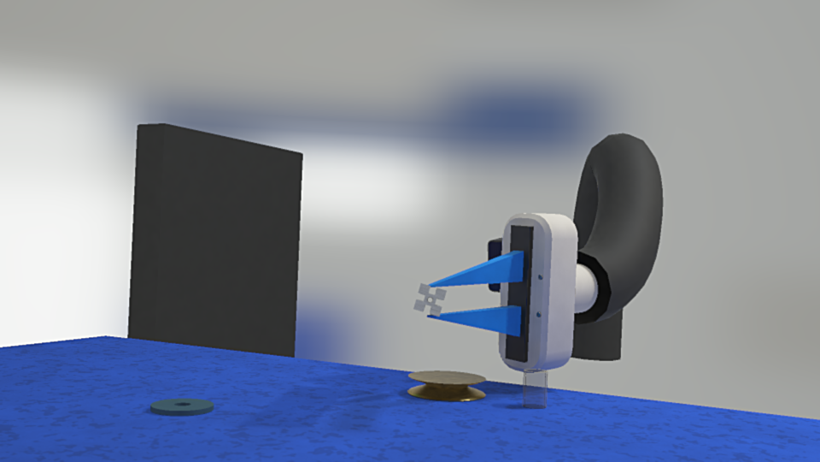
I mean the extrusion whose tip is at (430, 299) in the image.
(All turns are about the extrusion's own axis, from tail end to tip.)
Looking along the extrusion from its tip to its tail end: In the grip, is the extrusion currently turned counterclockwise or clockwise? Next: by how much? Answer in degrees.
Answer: 14 deg clockwise
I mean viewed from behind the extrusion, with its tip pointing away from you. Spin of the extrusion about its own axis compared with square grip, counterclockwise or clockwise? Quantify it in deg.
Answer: 14 deg counterclockwise
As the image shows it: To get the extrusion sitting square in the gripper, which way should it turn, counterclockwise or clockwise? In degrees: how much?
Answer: 14 deg counterclockwise
